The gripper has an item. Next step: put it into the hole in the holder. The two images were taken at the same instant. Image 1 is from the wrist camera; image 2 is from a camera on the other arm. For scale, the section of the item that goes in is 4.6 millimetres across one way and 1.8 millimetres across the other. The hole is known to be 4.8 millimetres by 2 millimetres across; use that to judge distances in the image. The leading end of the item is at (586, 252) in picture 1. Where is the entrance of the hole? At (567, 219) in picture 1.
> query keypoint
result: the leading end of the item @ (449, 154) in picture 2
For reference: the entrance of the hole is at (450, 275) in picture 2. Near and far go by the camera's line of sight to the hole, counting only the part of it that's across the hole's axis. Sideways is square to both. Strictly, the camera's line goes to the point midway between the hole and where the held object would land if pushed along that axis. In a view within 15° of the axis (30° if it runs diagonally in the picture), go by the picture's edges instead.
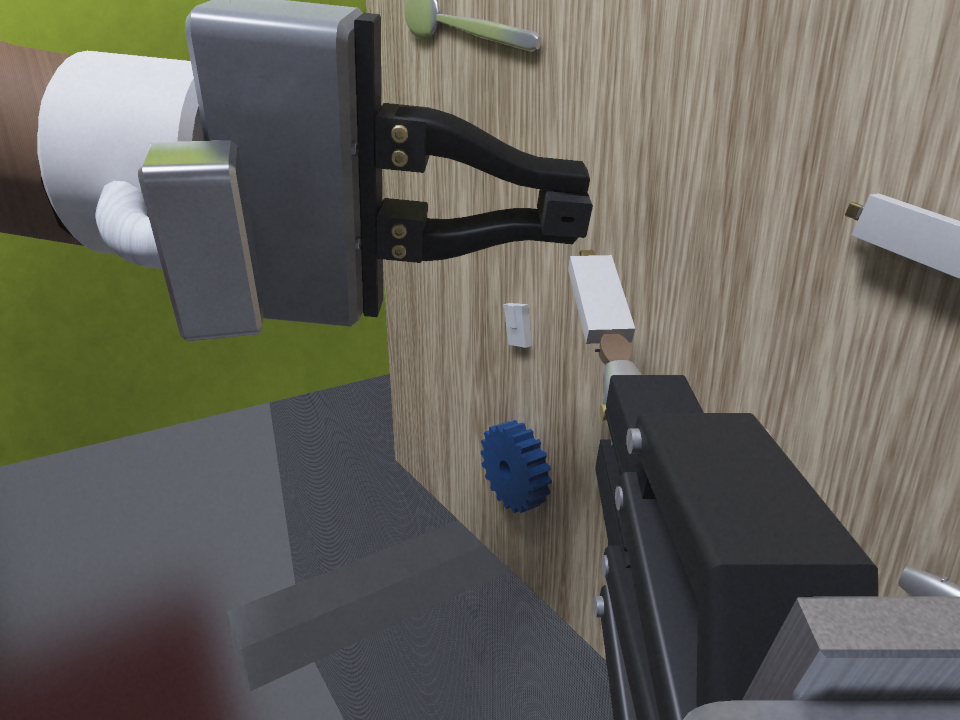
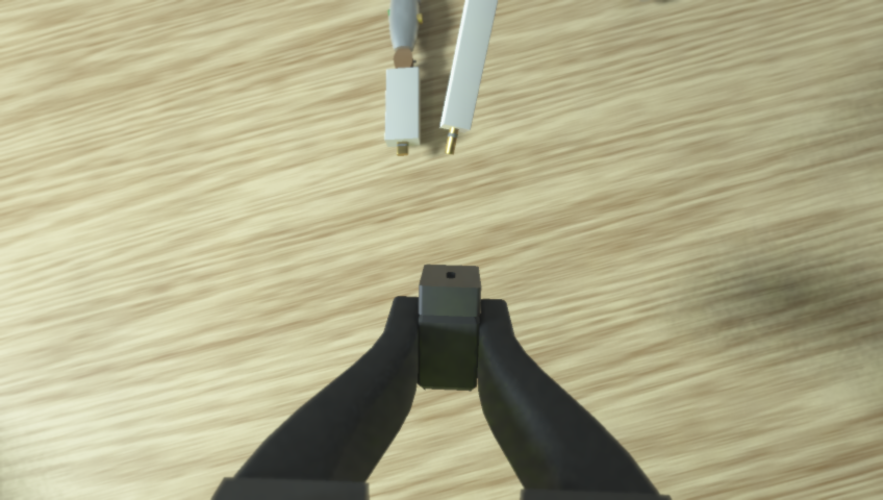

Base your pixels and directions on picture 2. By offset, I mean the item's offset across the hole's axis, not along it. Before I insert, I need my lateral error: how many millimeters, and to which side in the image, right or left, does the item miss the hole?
1.1 mm, left
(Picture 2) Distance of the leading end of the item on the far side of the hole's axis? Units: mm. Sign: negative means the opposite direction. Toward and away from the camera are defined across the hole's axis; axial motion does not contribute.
2.6
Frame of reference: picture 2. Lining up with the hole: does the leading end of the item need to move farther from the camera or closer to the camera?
closer
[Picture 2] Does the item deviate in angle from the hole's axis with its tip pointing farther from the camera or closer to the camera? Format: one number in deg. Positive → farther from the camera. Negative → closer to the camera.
-4
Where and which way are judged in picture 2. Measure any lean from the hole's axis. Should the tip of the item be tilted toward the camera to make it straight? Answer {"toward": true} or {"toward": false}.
{"toward": false}
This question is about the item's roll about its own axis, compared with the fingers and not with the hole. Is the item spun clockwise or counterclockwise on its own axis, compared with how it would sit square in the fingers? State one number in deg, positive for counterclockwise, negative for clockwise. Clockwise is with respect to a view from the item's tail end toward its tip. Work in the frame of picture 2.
0
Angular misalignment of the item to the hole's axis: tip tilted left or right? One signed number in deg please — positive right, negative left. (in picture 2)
-10
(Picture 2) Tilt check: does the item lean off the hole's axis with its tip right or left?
left
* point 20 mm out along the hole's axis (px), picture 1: (575, 246)
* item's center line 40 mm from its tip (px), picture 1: (613, 345)
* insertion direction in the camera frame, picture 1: [-0.02, -0.60, 0.80]
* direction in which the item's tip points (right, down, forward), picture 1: [-0.06, -0.74, 0.67]
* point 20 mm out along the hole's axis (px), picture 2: (453, 181)
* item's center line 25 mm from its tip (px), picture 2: (475, 26)
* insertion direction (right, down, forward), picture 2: [-0.02, 0.97, 0.25]
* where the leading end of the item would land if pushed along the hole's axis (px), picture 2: (445, 271)
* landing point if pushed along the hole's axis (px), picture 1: (575, 217)
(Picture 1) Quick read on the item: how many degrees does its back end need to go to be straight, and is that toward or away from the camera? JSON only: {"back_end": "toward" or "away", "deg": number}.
{"back_end": "toward", "deg": 11}
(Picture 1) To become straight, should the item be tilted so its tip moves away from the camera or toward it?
It should be tilted so its tip moves away from the camera.
